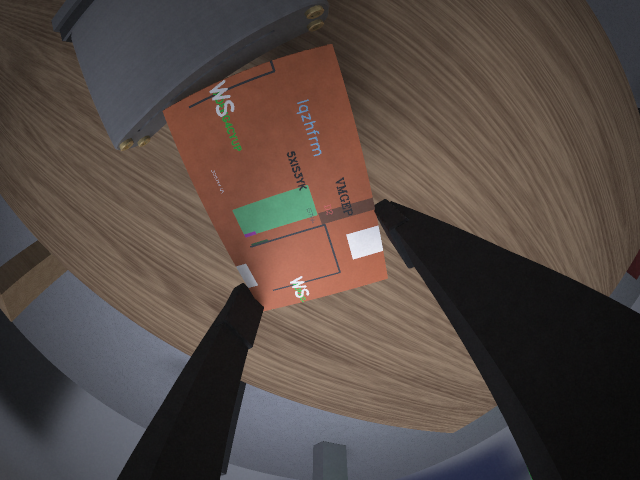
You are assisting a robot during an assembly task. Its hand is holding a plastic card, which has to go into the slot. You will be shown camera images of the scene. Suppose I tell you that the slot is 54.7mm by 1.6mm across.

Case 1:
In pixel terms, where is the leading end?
x=240, y=72
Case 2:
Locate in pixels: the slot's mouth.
x=196, y=80
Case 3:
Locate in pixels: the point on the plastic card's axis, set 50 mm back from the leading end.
x=294, y=220
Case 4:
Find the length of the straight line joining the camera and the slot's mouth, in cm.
8.6 cm
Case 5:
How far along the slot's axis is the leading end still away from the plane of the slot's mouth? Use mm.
7.0 mm
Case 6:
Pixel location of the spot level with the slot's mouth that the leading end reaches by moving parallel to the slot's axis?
x=229, y=54
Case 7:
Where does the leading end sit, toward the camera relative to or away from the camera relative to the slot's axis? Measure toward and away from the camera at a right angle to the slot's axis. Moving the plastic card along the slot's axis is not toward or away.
toward
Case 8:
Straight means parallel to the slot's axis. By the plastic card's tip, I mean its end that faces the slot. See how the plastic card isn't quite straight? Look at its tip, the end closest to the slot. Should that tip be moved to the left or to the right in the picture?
Left
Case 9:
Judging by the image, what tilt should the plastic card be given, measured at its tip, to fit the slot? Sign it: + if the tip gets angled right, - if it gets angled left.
-9°
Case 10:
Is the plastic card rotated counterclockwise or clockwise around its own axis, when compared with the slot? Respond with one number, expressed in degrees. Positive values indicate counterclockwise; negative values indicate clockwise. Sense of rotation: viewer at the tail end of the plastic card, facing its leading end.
-2
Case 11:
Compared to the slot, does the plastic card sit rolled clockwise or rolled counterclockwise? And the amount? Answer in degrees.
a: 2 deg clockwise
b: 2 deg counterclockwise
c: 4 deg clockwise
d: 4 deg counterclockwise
a
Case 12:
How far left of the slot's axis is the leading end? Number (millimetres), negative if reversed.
-12.2
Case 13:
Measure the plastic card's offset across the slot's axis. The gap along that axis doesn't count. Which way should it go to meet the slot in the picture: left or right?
Left
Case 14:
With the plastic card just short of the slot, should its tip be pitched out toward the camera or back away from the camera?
Back away from the camera
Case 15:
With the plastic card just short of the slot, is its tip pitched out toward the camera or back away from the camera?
Out toward the camera
